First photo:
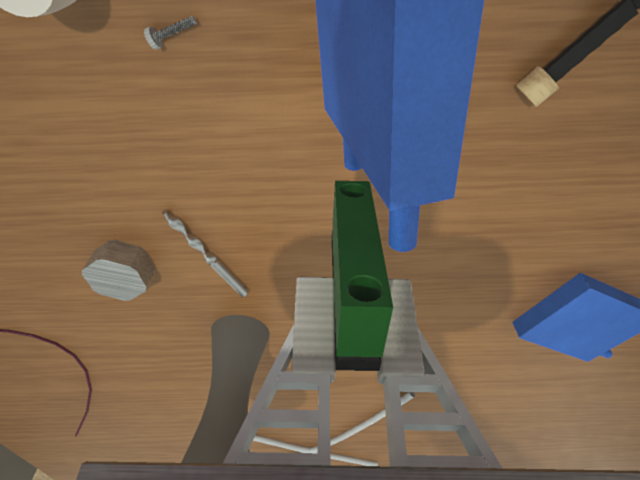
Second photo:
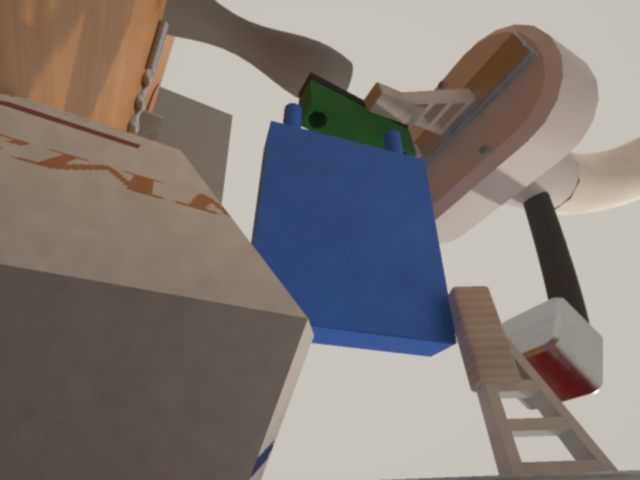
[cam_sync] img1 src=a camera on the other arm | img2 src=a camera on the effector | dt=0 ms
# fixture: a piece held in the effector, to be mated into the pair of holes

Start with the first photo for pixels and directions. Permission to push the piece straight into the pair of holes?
No. Swing the piece's tail end 7° to the right, pivoting on its tip. Twist it 12° clockwise, as seen from its tail end. Move the piece 3.2 mm to the left and 11.5 mm toward the viewer. Then guide it straight in.
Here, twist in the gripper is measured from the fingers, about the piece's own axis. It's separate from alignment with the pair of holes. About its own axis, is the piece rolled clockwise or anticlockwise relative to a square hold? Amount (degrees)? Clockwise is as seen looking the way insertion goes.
16° clockwise
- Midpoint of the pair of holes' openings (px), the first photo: (358, 231)
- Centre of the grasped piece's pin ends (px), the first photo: (375, 200)
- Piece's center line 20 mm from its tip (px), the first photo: (375, 127)
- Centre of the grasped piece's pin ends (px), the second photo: (344, 122)
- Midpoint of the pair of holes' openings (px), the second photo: (360, 140)
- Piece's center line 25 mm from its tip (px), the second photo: (345, 173)
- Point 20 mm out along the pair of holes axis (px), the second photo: (365, 175)
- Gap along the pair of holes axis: 2.2 mm
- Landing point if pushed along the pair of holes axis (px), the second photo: (343, 119)
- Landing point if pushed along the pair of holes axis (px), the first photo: (374, 206)
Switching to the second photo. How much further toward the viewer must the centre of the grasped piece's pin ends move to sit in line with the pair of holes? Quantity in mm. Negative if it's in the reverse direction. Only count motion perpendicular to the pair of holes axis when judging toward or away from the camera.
-10.8
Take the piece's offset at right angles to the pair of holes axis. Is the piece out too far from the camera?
No
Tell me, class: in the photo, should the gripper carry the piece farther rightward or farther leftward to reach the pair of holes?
It should carry it farther rightward.
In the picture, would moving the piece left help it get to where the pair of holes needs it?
No
